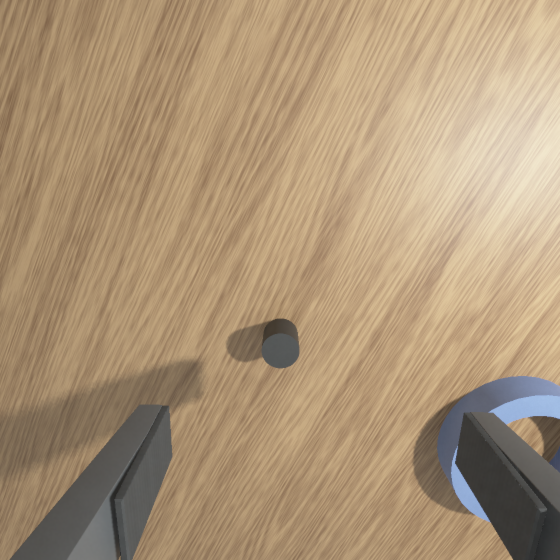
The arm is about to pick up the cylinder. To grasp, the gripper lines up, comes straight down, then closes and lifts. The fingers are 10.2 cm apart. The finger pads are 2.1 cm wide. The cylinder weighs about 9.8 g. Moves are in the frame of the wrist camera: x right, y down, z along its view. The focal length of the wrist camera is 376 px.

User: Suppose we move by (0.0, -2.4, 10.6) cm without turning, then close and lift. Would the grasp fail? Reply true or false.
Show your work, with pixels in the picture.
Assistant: Open fingertips: (219, 327) and (380, 331)
Their height above the table: 1.4 cm
Way in: clear.
The fingers overlap it by 1.1 cm from their tips.
Width at the pads: 2.3 cm
Once gripped, the pads press on it head-on.
Weight: about 9.8 g
Center of mass: (280, 342), 0.6 cm horizontally from the middle of where it's gripped
The pads can hold that.
Answer: false

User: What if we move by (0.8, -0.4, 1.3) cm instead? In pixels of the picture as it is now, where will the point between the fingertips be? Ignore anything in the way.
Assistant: (332, 411)

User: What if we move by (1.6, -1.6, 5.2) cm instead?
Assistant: (337, 359)

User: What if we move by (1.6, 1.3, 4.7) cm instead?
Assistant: (340, 422)

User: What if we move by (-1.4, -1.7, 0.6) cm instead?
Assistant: (275, 382)
